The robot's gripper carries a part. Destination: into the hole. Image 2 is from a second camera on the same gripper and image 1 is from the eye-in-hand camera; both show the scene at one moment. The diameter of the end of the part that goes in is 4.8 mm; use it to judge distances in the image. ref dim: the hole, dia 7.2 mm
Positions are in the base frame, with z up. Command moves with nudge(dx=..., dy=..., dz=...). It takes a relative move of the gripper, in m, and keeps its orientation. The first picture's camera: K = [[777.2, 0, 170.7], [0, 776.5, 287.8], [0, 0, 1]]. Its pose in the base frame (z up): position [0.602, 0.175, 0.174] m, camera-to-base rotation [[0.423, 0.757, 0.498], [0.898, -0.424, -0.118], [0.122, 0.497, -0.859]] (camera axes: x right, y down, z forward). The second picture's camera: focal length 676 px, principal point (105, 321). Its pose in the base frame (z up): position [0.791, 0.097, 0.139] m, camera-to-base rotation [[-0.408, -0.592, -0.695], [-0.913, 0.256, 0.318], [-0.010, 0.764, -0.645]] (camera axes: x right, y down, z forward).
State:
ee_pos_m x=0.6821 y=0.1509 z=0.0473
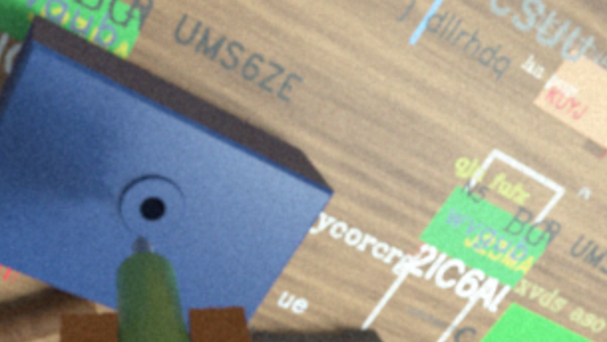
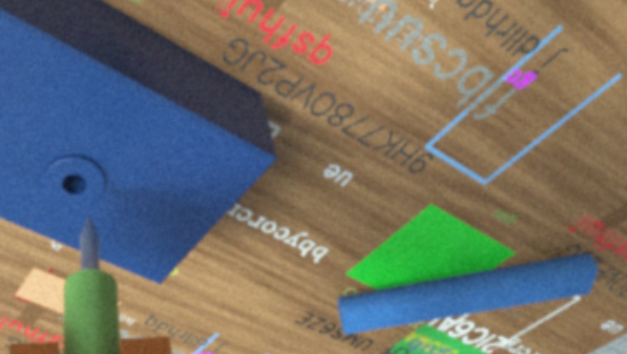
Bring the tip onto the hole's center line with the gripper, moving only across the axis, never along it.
nudge(dx=0.0013, dy=0.0044, dz=0.0000)
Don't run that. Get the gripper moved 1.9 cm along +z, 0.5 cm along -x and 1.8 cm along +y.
nudge(dx=-0.0050, dy=0.0180, dz=0.0190)
